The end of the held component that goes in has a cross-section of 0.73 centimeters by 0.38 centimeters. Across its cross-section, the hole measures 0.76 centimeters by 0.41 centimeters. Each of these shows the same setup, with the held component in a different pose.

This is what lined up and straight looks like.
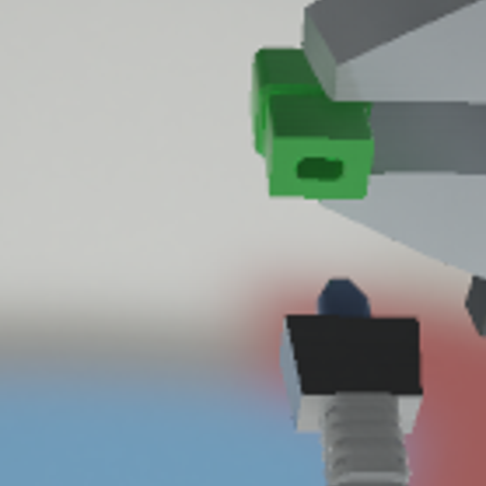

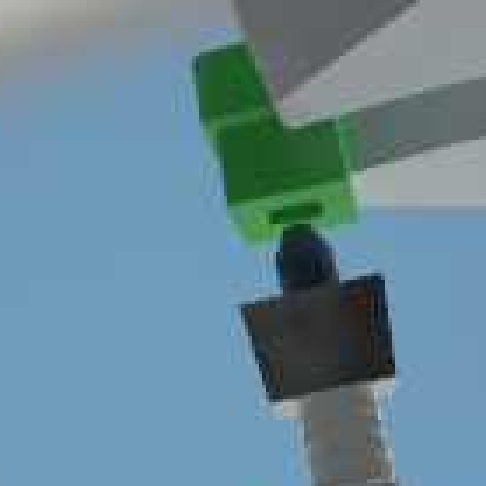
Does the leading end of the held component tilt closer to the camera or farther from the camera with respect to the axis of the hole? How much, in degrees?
closer, 2°
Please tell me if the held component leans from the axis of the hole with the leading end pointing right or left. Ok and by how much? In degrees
left, 3°
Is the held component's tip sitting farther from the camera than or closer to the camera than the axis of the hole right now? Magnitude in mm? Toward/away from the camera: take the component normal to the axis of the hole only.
closer, 1.3 mm
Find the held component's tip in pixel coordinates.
(296, 226)
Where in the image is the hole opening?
(295, 214)
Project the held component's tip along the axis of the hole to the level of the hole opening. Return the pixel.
(293, 209)

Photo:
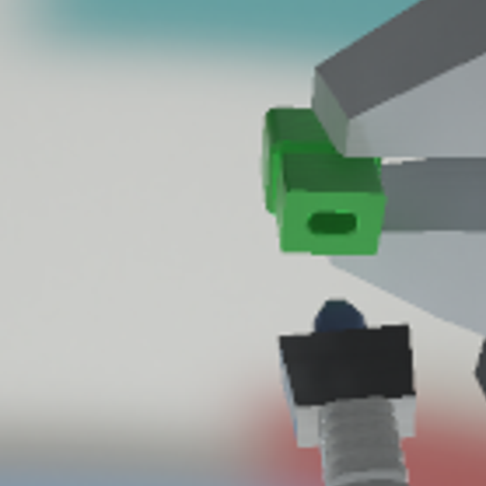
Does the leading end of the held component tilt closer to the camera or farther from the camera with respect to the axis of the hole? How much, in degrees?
0°
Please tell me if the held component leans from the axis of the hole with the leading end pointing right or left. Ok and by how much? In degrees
0°
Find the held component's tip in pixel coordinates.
(335, 303)
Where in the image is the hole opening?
(332, 224)
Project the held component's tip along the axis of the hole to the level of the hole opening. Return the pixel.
(320, 224)

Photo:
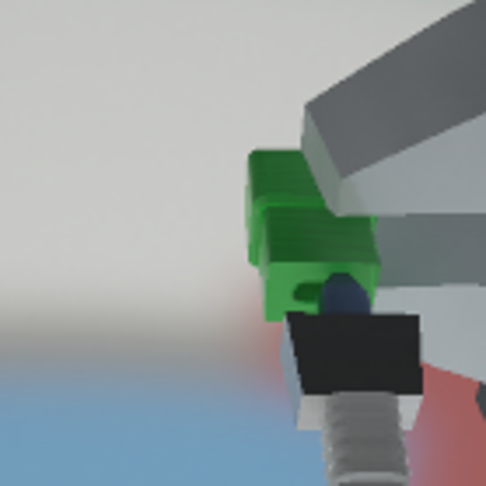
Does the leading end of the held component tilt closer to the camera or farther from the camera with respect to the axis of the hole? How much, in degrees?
closer, 1°
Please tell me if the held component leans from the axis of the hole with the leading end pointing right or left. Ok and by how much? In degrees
0°
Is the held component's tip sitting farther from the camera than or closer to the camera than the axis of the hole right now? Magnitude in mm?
closer, 2.8 mm
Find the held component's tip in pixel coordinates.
(339, 277)
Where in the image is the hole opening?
(320, 293)
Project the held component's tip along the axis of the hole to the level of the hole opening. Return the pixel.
(339, 276)

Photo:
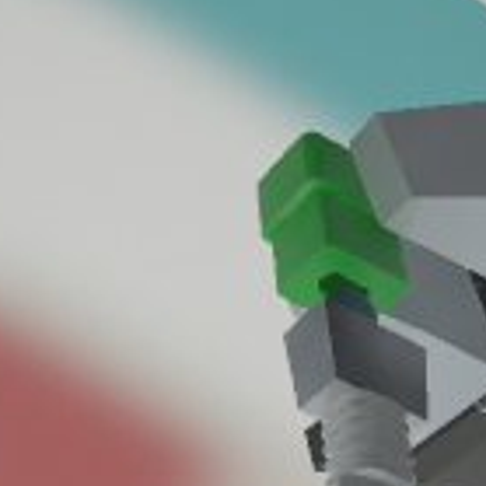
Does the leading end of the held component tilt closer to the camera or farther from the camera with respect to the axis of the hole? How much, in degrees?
farther, 2°
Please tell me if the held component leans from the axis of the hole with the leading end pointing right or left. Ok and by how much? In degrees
right, 1°
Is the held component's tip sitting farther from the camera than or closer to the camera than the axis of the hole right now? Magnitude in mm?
closer, 1.8 mm
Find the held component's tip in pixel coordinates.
(349, 286)
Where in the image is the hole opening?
(344, 290)
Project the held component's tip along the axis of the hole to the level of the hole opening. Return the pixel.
(348, 280)

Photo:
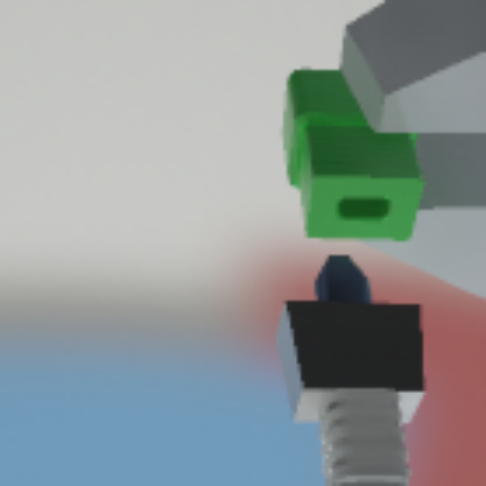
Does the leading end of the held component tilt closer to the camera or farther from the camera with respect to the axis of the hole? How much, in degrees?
closer, 6°
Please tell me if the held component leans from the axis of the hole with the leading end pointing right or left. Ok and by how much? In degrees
right, 1°
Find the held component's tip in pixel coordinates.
(338, 259)
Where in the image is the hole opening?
(363, 209)
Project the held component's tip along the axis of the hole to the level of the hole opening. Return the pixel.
(330, 210)

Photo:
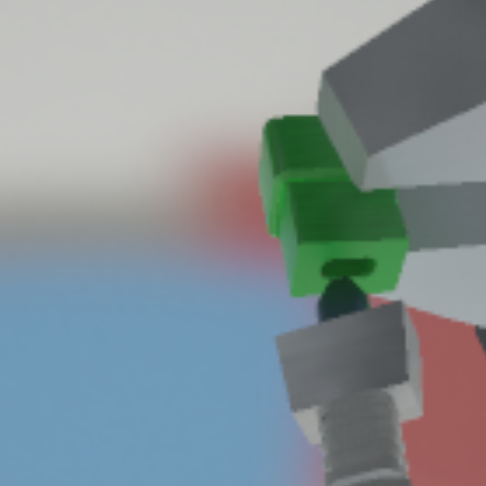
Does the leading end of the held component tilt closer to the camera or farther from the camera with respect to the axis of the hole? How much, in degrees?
farther, 8°
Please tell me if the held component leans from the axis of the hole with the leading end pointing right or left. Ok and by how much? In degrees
right, 3°
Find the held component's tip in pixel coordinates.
(339, 282)
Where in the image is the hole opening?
(349, 268)
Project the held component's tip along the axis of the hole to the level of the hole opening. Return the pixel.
(336, 271)

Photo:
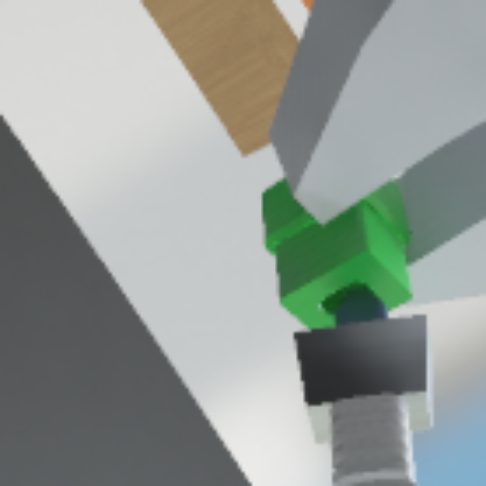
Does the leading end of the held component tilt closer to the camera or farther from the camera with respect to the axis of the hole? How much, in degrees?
farther, 2°
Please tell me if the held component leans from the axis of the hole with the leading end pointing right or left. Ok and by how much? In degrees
right, 2°
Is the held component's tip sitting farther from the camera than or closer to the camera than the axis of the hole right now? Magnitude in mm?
closer, 1.3 mm
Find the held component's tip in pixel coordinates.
(358, 292)
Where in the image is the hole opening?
(346, 299)
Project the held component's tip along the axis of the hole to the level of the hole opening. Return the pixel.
(358, 291)
